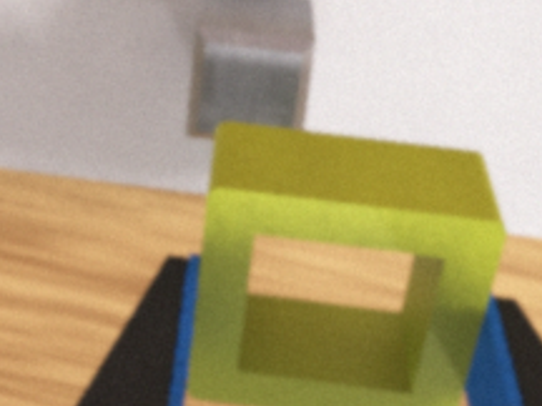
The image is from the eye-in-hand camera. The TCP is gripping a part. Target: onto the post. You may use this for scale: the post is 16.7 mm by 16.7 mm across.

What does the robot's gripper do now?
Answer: Swing the part's tail end 11 degrees nearer to the camera, pivoting on its leading end. Shift the part 11 mm to the left and 15 mm nearer to the camera. Then slide it straight on.

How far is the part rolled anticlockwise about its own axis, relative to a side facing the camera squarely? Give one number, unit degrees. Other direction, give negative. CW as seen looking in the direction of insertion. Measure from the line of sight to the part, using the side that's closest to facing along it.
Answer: -10

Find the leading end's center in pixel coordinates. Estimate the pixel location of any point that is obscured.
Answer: (332, 239)

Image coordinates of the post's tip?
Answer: (248, 93)

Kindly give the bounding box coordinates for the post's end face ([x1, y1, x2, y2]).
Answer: [196, 42, 302, 143]

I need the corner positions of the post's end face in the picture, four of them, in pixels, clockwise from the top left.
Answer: (205, 42), (302, 54), (291, 143), (196, 132)

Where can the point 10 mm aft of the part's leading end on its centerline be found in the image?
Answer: (335, 295)

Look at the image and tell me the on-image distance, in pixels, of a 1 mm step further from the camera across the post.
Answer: 6.7

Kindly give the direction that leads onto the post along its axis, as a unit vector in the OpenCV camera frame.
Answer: [0.10, -0.26, 0.96]

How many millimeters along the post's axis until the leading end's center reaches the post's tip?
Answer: 14 mm

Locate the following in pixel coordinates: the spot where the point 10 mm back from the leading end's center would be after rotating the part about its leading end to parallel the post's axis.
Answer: (335, 282)

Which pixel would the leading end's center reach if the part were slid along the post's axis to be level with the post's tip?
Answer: (327, 190)

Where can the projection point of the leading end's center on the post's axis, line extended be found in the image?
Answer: (244, 133)

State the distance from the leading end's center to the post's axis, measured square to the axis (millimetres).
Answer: 18 mm
